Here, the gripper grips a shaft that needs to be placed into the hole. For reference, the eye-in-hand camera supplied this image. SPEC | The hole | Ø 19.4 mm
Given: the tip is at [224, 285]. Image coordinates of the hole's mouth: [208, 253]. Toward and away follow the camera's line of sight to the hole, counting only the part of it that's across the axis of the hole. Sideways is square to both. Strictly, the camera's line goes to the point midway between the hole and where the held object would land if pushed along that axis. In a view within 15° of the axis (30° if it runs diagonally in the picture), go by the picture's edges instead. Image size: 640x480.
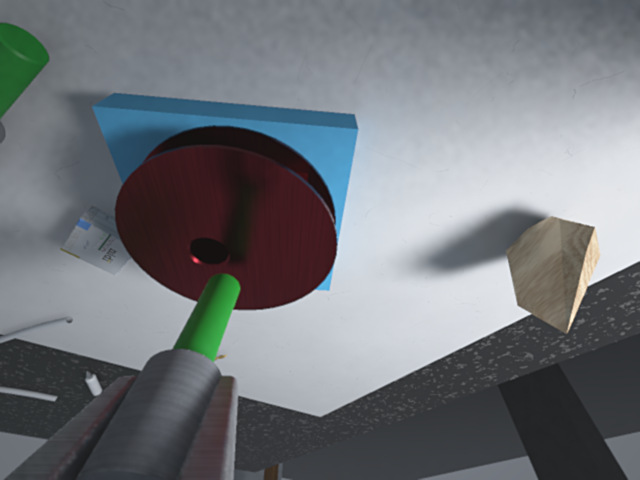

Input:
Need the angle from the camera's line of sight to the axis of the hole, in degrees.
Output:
48
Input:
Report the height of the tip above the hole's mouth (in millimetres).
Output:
9.6
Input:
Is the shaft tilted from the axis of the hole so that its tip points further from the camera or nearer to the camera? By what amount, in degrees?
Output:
14 deg further
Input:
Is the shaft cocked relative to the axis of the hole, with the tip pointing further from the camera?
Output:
Yes
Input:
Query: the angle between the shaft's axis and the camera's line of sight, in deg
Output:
38
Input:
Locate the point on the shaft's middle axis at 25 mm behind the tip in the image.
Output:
[209, 318]
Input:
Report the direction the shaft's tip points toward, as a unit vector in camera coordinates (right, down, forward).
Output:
[-0.01, -0.45, 0.89]
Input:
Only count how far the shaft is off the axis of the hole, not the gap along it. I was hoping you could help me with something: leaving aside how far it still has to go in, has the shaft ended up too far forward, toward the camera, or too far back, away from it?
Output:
back
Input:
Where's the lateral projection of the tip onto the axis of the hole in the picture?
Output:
[203, 266]
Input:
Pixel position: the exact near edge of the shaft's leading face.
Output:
[228, 275]
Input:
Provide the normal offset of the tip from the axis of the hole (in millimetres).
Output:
16.2
